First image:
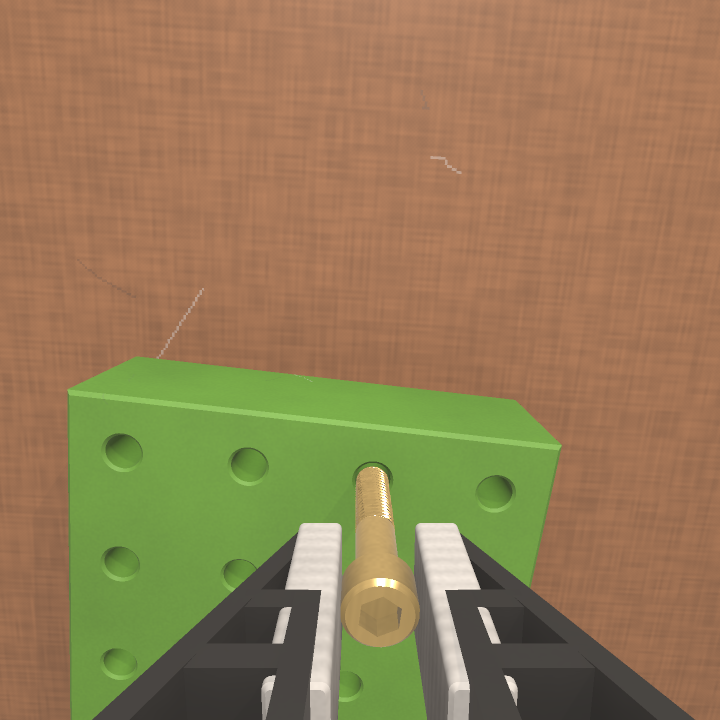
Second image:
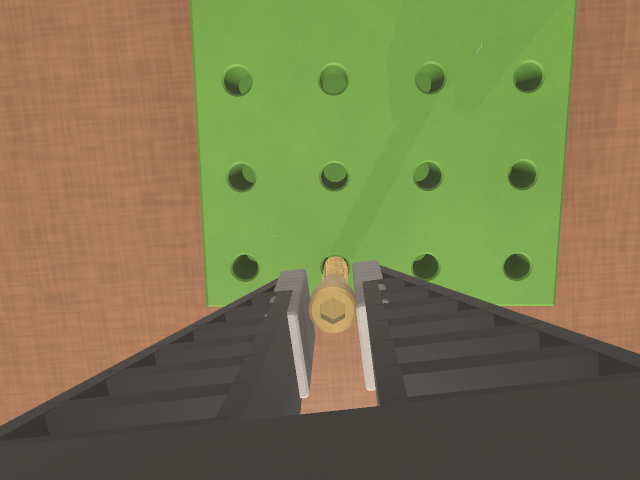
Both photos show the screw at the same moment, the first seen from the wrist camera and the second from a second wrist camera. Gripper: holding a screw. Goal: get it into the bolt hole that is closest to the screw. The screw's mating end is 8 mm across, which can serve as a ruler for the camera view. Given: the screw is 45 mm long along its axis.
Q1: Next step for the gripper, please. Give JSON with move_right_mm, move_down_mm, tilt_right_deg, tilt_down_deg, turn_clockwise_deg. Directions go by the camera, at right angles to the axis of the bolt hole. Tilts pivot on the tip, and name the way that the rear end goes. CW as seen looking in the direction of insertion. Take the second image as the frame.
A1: {"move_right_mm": -0.1, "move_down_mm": 0.0, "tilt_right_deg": 0, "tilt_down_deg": 0, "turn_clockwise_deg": 0}
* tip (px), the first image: (372, 480)
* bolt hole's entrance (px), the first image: (372, 480)
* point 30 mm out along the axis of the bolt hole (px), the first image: (376, 555)
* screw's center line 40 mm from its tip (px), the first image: (378, 592)
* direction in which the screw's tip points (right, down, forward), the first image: [0.00, -0.22, 0.98]
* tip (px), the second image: (335, 267)
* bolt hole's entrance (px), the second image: (335, 267)
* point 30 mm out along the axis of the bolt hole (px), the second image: (333, 293)
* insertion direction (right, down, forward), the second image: [0.02, -0.20, 0.98]
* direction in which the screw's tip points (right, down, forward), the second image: [0.03, -0.20, 0.98]
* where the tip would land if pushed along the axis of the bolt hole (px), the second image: (335, 267)
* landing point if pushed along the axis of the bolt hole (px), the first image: (372, 480)
